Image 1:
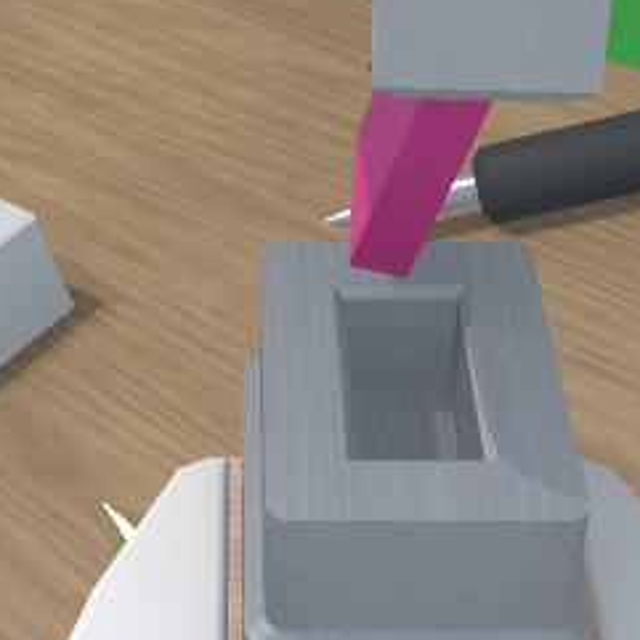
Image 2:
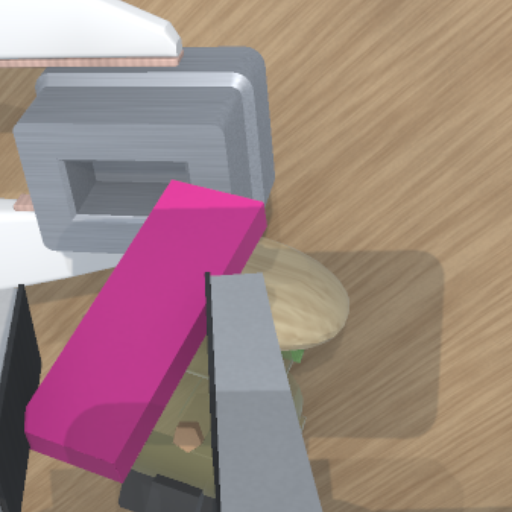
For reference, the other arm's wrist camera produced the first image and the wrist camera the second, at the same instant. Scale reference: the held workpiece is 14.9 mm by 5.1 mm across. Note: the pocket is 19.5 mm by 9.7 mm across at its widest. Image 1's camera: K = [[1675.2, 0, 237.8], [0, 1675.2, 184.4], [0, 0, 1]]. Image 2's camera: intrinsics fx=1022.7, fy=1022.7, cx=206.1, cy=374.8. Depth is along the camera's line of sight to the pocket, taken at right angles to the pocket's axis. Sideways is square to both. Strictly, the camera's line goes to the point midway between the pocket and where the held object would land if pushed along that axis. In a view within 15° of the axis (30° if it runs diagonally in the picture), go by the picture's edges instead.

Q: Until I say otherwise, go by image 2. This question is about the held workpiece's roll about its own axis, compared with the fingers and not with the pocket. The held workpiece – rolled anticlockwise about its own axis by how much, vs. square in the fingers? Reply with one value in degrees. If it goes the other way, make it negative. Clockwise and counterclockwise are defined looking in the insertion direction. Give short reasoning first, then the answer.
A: Across its tip, its midline runs from (174, 191) to (265, 214)
Square in the fingers, that would run from (174, 188) to (265, 217)
So it's rolled about 6° anticlockwise
Answer: 6
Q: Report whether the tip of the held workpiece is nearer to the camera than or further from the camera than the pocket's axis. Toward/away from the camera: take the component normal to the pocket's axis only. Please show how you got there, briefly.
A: Image 2: tip at (219, 202), pocket at (127, 192)
Image 1: tip at (379, 205), pocket at (410, 367)
Let g be the gap along the axis, d the offset away from image 2's camera, and s the offset to the right in image 2
s ≈ 13.1 mm
In image 2 it looks -5.4 mm out along the axis: 0.61 g + 0.79 d - 0.05 s = -5.4
In image 1 it looks 13.6 mm out along the axis: 0.76 g - 0.25 d + 0.61 s = 13.6
Solving: g = 4.3 mm, d = -9.3 mm
Answer: nearer
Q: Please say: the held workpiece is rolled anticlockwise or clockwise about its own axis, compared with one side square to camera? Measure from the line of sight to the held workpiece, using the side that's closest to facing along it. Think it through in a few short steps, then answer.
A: Across its tip, its midline runs from (174, 191) to (265, 214)
Square to the camera, that would run from (176, 175) to (262, 229)
So it's rolled about 28° anticlockwise
Answer: anticlockwise
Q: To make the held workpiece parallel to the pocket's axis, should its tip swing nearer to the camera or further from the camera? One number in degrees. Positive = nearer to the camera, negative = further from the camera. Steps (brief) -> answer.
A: Tip at (219, 202)
30 mm back along its center line: (124, 359)
If it were straight, that would be at (164, 332)
The difference has a component of 50.7 px further from the camera
At about 5.46 px/mm, that's 50.7 / 5.46 = 9.3 mm
Its tail end leans asin(9.3 / 30) = 18° that way, so its tip points nearer to the camera
Answer: -18
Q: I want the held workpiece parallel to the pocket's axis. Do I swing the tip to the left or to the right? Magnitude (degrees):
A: left, 5°
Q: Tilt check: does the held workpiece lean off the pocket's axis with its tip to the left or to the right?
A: right
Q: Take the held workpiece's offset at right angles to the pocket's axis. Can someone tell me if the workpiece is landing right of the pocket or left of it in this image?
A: It's landing right of it.
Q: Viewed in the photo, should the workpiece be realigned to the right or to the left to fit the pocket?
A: Left
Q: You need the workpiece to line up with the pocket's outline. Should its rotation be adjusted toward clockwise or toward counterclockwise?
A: It should be adjusted toward counterclockwise.
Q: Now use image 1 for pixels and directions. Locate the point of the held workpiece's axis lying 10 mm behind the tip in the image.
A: (414, 128)
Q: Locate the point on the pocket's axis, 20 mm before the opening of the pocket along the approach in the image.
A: (426, 159)
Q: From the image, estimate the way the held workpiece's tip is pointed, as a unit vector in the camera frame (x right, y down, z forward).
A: [-0.22, 0.64, 0.73]
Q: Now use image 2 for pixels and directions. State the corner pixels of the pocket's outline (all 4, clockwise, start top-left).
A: (62, 163), (183, 166), (191, 221), (75, 216)
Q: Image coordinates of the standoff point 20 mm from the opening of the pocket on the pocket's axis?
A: (85, 268)
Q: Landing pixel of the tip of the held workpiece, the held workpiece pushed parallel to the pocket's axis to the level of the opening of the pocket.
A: (226, 186)
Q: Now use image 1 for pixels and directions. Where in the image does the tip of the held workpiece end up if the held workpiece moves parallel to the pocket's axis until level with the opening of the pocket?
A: (377, 246)
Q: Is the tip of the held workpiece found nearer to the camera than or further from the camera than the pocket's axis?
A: further
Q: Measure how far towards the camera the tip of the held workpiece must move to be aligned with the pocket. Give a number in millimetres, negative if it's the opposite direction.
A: 15.7
